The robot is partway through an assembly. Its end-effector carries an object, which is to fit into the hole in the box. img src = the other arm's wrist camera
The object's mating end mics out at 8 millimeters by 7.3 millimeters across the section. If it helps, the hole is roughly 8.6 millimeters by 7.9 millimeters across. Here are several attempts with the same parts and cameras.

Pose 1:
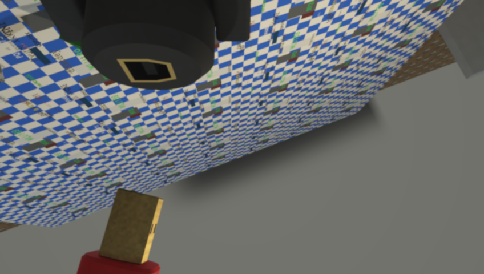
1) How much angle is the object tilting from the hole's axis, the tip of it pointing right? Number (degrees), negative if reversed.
12

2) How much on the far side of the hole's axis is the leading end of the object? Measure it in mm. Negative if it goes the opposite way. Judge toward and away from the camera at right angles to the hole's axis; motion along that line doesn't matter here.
1.7

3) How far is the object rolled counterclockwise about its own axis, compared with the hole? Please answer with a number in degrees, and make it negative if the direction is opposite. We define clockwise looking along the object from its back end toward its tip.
-3

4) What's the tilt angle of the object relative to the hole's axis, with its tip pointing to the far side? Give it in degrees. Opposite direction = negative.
-7
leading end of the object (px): (142, 193)
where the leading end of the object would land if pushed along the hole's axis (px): (150, 74)
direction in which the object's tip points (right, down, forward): [0.23, -0.95, 0.20]

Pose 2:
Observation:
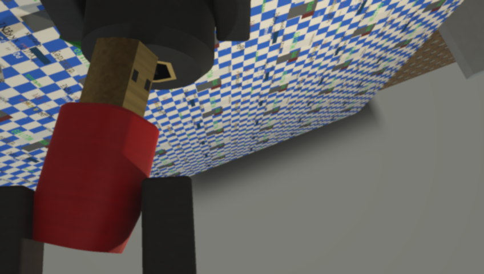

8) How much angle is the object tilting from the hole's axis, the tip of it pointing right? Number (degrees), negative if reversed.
9

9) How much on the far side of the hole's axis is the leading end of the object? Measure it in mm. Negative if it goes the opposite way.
-12.9

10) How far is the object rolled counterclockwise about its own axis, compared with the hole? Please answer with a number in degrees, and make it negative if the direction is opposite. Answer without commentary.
20

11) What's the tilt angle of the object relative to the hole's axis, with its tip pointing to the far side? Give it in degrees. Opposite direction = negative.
-4
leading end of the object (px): (131, 48)
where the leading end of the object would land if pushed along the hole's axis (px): (132, 36)
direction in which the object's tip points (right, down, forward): [0.17, -0.95, 0.26]

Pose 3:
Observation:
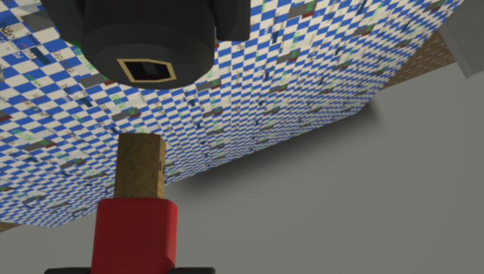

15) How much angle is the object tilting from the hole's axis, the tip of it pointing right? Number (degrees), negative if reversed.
0

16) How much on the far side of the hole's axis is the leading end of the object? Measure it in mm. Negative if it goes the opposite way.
0.0

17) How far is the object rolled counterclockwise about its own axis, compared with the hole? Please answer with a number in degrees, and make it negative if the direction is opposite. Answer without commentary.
0

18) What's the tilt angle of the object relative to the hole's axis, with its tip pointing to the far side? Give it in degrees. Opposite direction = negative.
0
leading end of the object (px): (144, 138)
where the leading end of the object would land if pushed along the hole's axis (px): (149, 71)
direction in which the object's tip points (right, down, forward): [0.00, -0.96, 0.28]

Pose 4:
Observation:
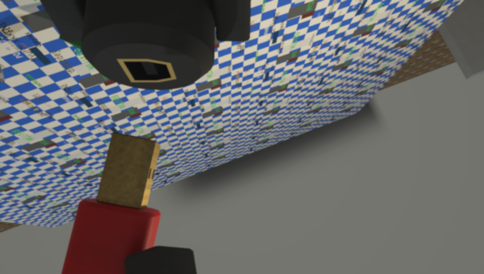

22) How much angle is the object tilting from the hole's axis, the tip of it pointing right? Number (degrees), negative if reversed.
9

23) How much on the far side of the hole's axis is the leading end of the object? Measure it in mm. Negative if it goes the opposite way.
-3.5

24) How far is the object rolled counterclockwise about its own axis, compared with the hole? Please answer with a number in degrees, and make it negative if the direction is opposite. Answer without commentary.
-3

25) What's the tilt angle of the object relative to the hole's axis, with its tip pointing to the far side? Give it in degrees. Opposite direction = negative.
-11
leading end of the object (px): (138, 138)
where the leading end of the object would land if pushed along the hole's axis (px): (144, 62)
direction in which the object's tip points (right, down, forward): [0.19, -0.97, 0.13]

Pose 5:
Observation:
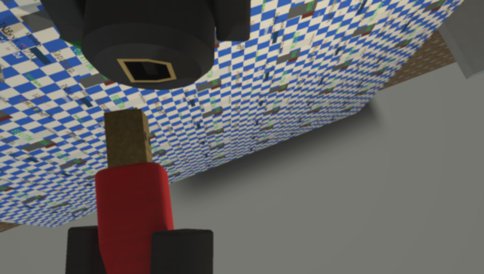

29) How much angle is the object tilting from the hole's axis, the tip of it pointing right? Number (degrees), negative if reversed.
-9

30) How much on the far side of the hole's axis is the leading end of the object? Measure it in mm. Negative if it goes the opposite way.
7.6

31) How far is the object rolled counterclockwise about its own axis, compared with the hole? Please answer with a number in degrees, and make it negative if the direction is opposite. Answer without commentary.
0
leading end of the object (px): (127, 115)
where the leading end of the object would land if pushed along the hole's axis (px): (130, 84)
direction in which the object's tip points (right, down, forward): [-0.16, -0.95, 0.27]

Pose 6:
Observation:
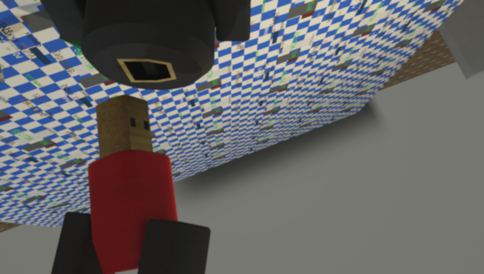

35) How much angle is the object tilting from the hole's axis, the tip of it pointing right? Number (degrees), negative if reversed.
-9

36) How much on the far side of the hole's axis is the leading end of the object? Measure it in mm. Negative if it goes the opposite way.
4.1

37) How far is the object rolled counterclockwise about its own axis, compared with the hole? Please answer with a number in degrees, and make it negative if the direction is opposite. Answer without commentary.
33

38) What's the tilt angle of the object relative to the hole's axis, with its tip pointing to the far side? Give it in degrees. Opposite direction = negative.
3
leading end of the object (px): (124, 102)
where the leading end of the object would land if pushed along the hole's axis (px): (126, 77)
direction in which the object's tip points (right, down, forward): [-0.17, -0.94, 0.28]

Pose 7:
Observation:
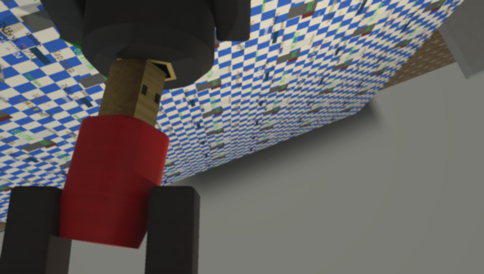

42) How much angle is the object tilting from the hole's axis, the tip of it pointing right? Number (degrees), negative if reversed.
8

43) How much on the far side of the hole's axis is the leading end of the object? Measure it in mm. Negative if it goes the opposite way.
-4.2

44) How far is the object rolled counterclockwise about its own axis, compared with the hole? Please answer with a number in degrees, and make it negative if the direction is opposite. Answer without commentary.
27

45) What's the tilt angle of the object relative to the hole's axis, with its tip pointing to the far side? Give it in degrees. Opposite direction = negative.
0
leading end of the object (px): (141, 68)
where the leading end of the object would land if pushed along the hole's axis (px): (142, 60)
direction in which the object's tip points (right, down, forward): [0.14, -0.94, 0.31]

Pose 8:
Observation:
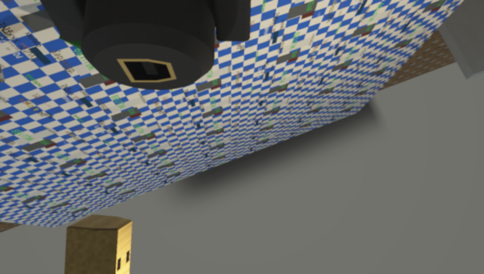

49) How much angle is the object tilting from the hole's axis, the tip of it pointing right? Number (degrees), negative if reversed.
-1

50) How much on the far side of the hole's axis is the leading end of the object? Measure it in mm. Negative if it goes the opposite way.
-8.5

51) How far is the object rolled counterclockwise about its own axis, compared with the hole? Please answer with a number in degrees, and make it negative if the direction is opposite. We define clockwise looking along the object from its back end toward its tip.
5

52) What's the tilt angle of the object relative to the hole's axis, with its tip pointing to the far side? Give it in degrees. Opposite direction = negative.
-19
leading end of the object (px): (102, 221)
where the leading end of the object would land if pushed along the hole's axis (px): (119, 47)
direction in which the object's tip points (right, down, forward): [0.07, -1.00, -0.04]
